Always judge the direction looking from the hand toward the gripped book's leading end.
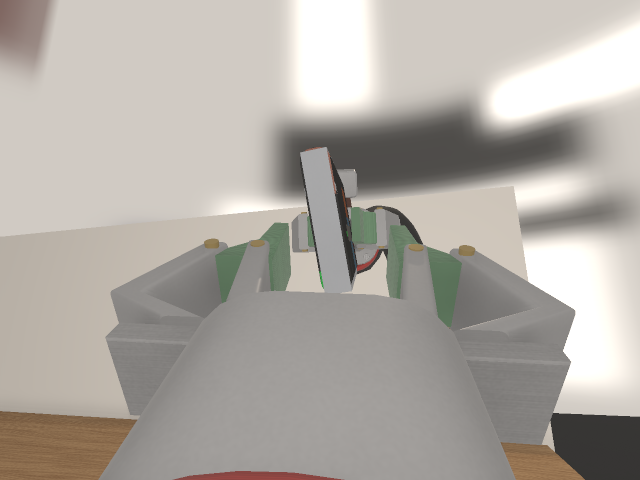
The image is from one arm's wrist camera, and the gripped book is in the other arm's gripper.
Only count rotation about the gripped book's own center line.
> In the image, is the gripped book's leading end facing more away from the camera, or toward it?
toward
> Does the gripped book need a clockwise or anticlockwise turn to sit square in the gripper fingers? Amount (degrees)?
7° anticlockwise
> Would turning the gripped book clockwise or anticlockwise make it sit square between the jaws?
anticlockwise
